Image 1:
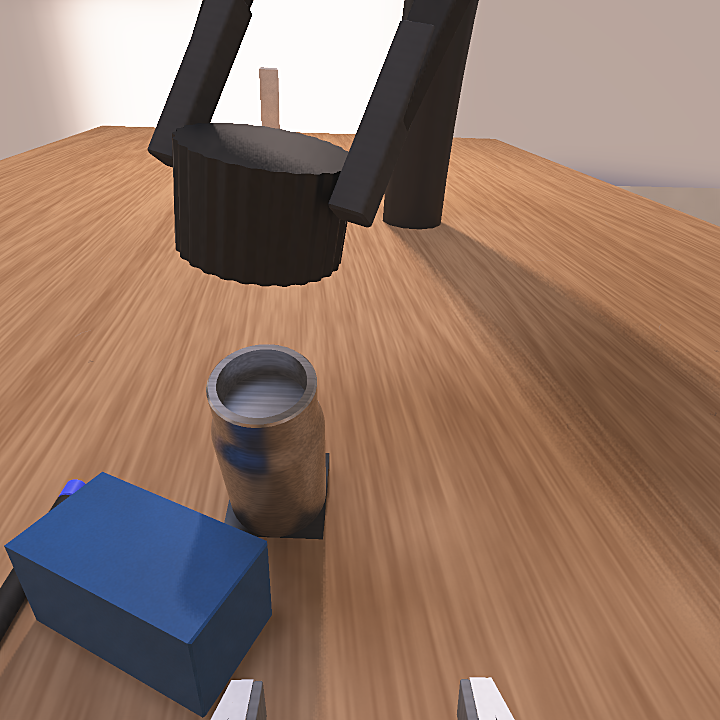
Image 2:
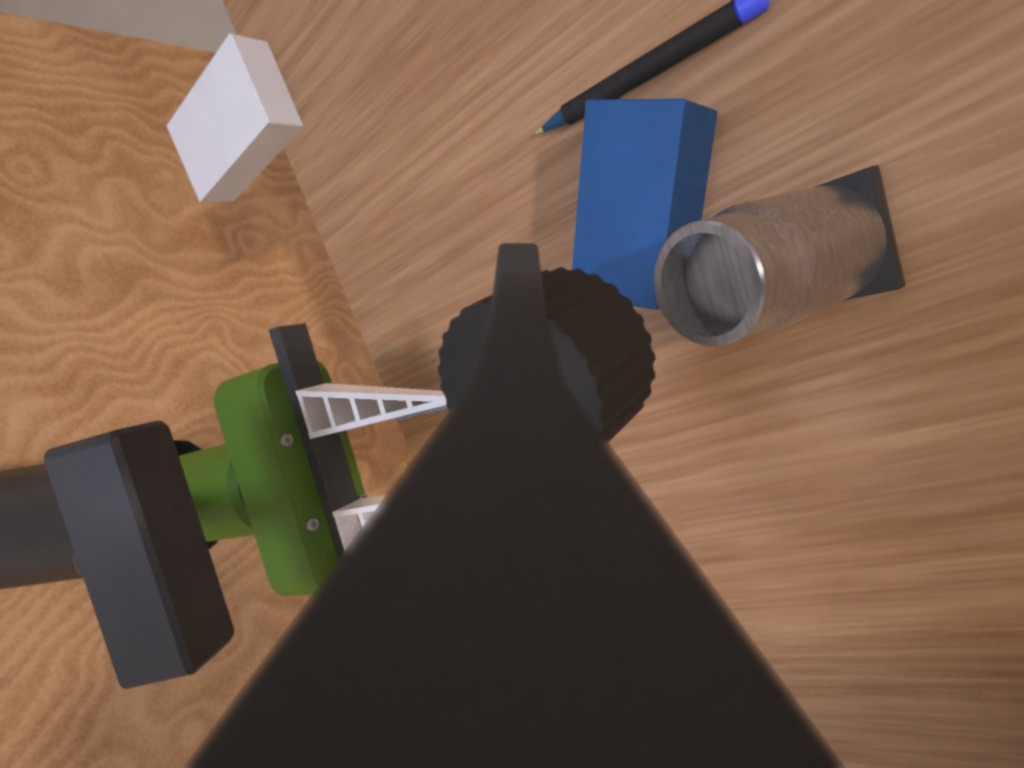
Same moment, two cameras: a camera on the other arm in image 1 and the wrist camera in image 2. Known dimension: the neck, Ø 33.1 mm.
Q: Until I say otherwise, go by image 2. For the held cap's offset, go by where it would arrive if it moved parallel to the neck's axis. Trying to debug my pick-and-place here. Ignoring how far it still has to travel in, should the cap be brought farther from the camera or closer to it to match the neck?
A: Closer
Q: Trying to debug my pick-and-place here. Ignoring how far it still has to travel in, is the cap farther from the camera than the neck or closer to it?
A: Farther
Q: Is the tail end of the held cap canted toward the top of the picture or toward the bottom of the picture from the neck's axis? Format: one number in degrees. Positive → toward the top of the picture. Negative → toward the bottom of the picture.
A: -9
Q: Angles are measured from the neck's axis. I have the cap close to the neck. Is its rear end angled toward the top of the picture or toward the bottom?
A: Bottom
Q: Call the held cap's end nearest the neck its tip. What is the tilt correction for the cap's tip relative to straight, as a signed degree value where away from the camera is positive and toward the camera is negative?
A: -12°
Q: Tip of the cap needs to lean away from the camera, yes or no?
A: No
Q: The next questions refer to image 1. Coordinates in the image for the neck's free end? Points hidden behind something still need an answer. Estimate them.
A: (262, 381)
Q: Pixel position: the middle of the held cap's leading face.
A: (260, 248)
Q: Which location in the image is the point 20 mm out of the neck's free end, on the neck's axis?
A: (254, 333)
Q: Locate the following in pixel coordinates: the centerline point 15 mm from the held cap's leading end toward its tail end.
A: (265, 183)
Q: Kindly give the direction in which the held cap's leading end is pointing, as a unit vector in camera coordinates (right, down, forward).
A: [-0.17, 0.82, 0.55]
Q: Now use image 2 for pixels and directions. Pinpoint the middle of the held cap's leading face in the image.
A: (574, 353)
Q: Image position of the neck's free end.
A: (703, 286)
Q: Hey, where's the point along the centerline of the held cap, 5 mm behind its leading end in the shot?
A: (562, 361)
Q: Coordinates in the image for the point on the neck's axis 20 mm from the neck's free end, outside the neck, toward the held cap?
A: (655, 302)
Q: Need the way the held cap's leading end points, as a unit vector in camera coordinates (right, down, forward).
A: [0.56, -0.39, 0.73]
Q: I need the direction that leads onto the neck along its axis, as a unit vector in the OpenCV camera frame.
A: [0.76, -0.29, 0.58]
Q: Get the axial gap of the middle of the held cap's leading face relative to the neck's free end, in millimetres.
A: 48.5
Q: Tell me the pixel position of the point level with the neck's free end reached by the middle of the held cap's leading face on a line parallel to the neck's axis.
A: (704, 304)
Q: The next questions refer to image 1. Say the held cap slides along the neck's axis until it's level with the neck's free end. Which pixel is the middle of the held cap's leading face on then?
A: (277, 385)
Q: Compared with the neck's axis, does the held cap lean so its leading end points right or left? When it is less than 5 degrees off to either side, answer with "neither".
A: left
